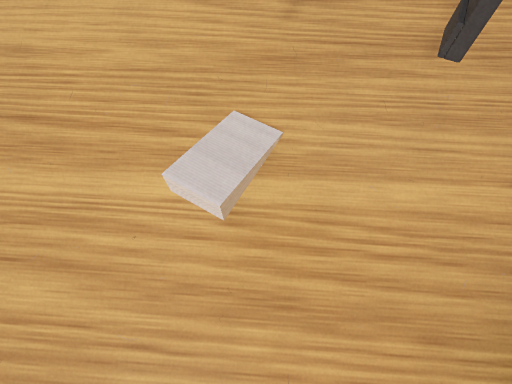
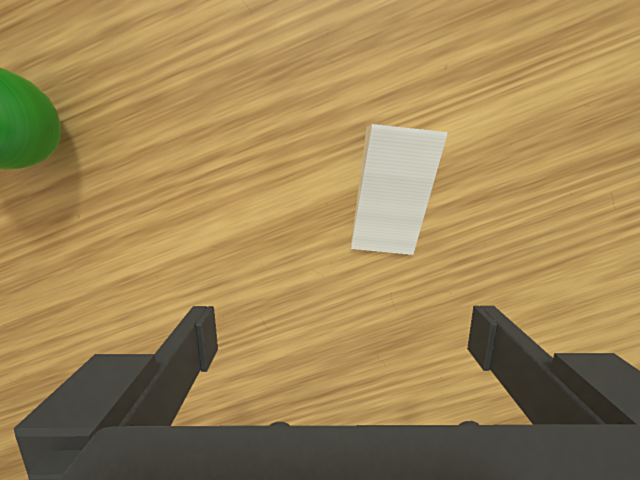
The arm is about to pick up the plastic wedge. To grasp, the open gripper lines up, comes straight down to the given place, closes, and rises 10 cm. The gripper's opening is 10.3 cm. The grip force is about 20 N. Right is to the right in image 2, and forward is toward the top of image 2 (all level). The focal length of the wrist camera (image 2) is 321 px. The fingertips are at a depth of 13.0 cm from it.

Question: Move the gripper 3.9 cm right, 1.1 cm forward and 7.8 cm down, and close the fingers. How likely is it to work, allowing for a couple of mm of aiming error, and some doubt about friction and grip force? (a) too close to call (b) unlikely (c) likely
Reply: a

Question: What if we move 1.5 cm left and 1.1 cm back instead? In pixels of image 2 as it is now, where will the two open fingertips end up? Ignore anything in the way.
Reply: (183, 351) and (431, 350)
